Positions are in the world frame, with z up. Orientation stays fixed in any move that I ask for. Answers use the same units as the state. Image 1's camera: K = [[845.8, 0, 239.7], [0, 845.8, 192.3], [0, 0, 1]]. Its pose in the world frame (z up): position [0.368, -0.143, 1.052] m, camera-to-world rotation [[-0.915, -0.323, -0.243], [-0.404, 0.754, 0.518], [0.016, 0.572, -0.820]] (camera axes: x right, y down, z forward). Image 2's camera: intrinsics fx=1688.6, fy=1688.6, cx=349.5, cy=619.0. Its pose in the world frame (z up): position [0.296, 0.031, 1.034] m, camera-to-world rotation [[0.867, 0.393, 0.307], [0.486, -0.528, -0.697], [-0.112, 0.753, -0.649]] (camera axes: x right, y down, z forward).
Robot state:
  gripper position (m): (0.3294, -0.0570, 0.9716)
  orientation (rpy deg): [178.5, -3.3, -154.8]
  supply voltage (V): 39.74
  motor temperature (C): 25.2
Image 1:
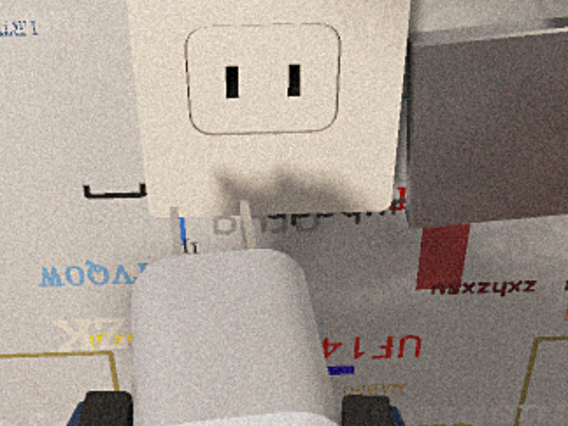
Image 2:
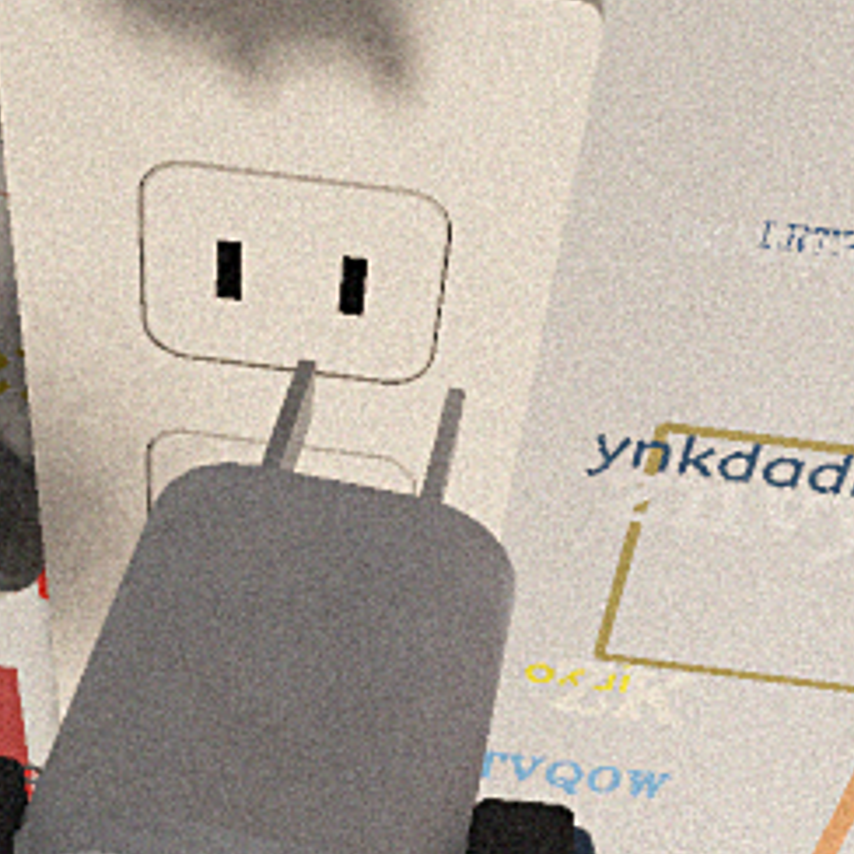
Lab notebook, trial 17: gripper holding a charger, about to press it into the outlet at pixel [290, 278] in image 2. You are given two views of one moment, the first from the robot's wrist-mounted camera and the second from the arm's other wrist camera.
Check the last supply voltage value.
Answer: 39.74 V
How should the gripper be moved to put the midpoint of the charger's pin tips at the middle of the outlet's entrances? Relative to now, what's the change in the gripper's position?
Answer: (-0.0050, -0.0154, -0.0296)
